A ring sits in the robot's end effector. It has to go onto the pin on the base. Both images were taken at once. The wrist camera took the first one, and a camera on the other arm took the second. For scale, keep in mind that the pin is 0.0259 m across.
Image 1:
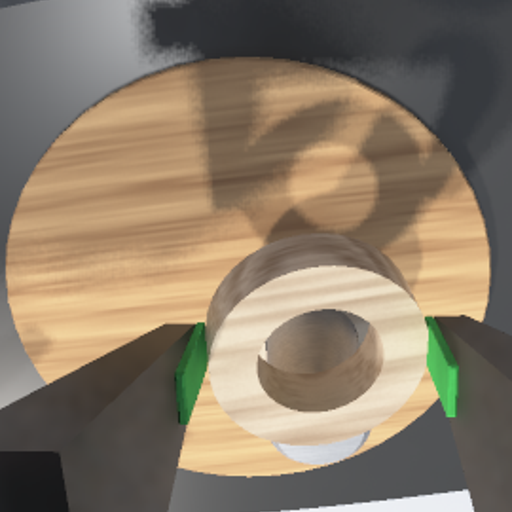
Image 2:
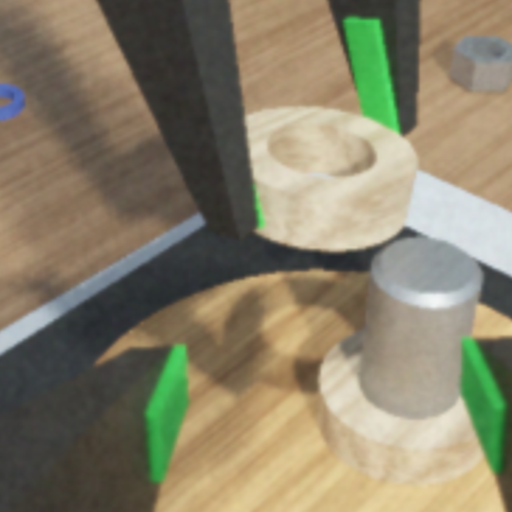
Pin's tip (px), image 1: (320, 432)
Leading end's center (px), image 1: (310, 325)
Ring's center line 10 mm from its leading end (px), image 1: (318, 352)
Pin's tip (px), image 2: (427, 264)
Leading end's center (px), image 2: (314, 199)
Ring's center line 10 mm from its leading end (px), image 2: (320, 163)
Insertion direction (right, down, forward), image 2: [-0.03, 0.75, 0.66]
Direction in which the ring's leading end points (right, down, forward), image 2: [-0.11, 0.79, 0.60]
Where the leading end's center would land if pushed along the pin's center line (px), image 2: (314, 207)
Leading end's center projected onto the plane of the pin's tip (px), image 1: (309, 319)
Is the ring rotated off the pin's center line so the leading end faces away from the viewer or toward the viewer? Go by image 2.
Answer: Toward
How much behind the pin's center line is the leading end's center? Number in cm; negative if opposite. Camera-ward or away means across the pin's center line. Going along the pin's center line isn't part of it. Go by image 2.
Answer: +1.9
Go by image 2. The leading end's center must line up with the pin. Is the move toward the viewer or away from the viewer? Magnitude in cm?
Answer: 1.9 cm toward
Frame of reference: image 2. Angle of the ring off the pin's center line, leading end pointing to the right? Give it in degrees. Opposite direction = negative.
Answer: -3.8
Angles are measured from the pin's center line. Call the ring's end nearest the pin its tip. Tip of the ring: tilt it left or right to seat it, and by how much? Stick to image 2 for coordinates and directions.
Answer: Right by 3.8°
